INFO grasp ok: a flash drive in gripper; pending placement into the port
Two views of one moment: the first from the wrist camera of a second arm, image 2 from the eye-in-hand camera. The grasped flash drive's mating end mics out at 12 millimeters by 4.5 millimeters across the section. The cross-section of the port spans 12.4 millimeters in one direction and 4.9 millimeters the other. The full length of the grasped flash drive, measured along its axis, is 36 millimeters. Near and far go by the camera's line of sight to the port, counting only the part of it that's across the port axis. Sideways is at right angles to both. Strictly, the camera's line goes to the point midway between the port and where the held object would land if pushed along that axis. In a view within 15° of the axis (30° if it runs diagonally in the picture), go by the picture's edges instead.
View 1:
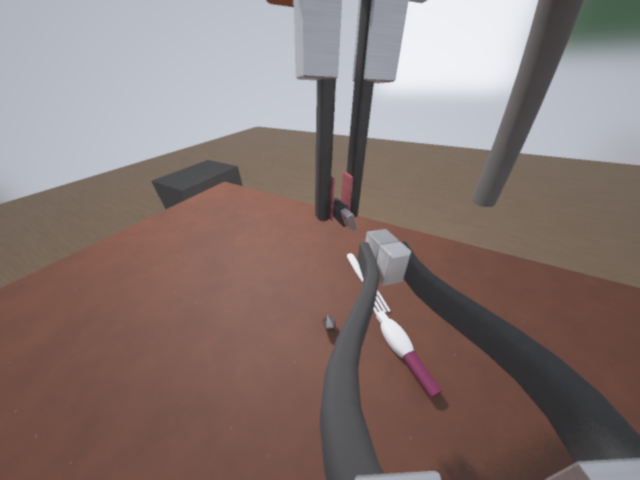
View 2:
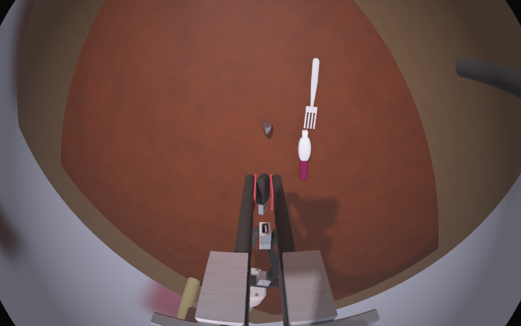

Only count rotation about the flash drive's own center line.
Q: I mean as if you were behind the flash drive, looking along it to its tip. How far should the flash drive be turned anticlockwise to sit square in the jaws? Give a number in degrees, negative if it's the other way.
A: 22
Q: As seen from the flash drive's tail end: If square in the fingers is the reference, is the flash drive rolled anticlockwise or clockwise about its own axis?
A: clockwise
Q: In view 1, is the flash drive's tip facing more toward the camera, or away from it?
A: toward
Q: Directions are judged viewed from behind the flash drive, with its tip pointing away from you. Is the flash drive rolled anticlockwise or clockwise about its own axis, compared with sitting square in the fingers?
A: clockwise
